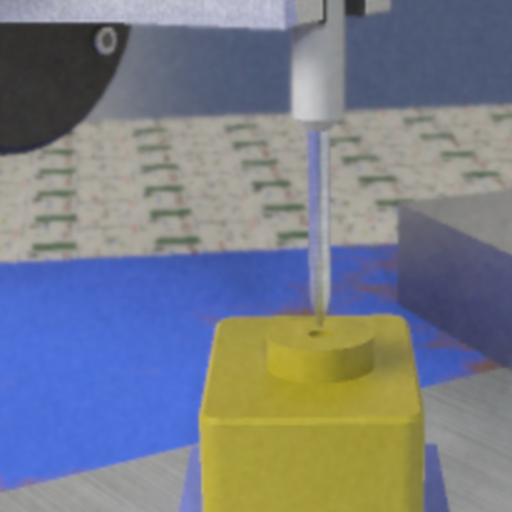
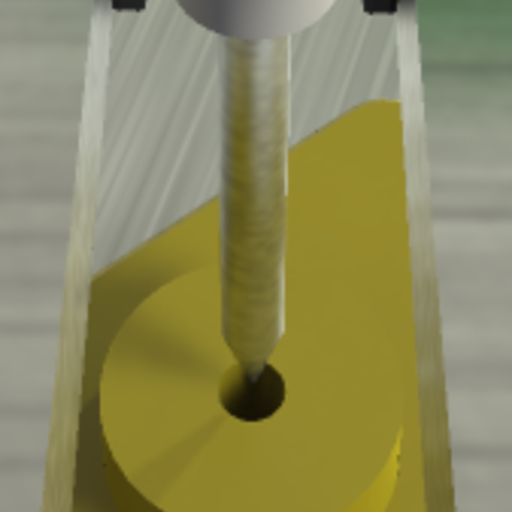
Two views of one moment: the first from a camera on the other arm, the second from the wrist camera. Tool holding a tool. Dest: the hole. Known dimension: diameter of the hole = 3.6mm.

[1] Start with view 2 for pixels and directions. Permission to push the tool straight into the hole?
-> Yes. It's lined up and straight, so push it straight in.
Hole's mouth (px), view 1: (320, 333)
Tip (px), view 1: (320, 326)
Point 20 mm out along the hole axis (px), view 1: (319, 198)
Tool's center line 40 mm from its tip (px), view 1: (317, 46)
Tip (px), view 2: (251, 379)
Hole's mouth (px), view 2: (251, 390)
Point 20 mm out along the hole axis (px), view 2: (253, 148)
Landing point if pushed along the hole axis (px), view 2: (251, 390)
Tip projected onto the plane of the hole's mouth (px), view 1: (320, 333)
